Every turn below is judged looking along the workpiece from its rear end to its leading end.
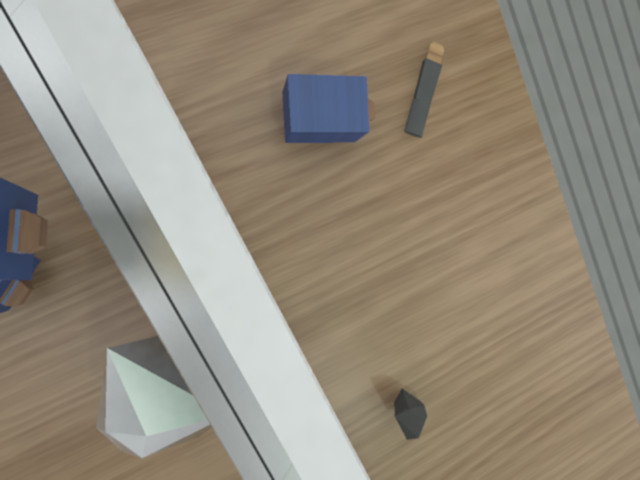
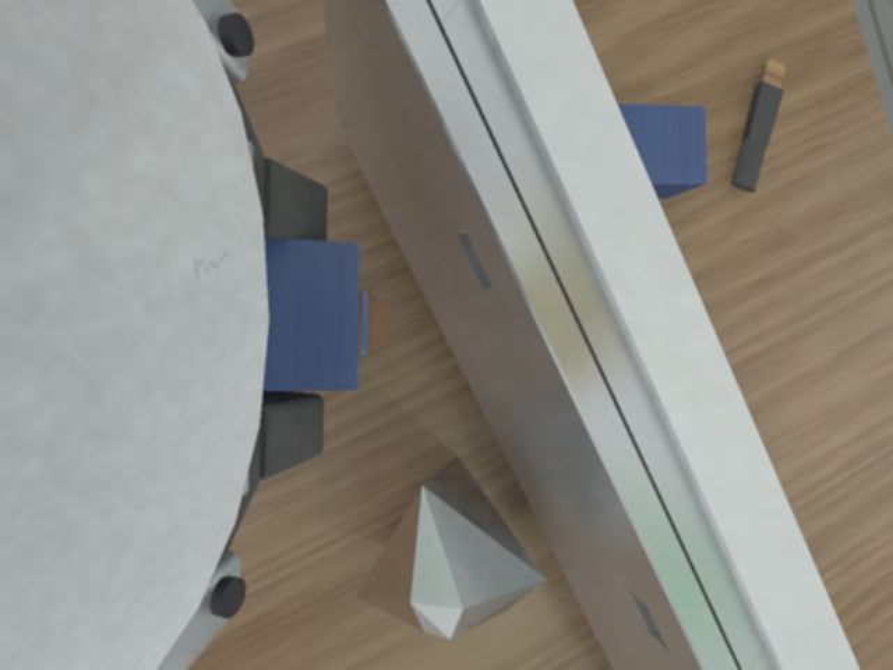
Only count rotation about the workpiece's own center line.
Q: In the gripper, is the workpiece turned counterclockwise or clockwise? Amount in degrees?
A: 8 deg counterclockwise
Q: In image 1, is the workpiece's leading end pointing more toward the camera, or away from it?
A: toward
